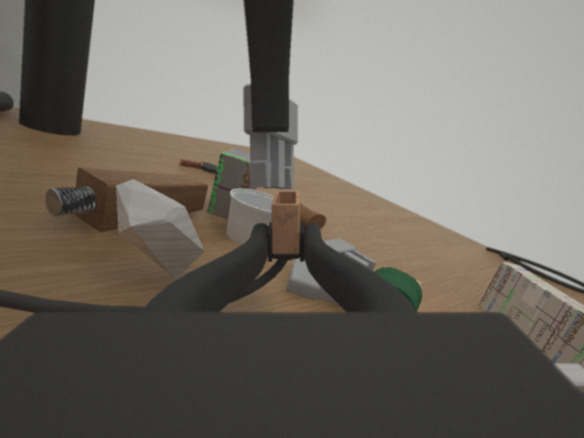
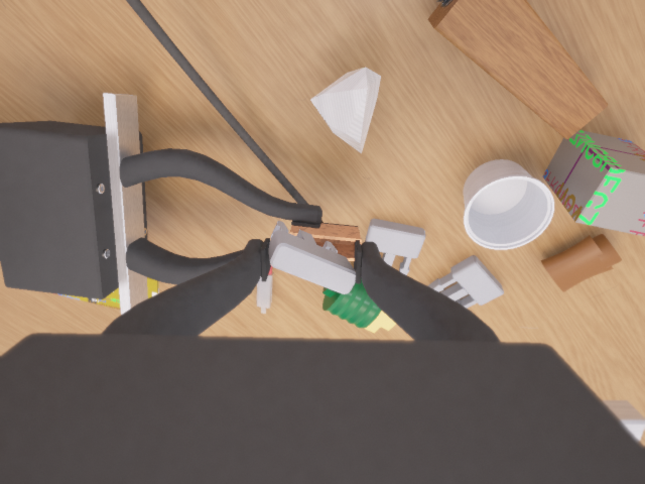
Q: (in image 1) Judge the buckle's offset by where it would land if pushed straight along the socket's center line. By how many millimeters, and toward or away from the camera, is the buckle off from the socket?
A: 11 mm toward the camera.
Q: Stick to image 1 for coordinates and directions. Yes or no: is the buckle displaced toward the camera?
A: Yes
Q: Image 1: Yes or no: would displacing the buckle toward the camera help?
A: No
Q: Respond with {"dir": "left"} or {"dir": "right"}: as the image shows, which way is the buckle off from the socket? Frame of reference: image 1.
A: {"dir": "left"}
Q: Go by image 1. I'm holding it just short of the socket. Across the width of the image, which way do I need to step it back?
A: To the right.
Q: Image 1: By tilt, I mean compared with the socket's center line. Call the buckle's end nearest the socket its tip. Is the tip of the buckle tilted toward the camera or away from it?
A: toward
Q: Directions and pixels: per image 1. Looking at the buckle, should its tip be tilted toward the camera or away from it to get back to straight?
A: away
